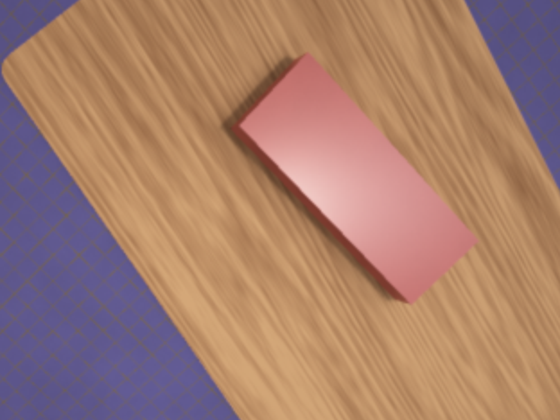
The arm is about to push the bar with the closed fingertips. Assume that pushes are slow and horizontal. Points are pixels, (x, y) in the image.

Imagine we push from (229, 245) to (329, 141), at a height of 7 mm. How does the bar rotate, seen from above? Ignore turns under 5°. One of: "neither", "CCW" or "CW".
CW
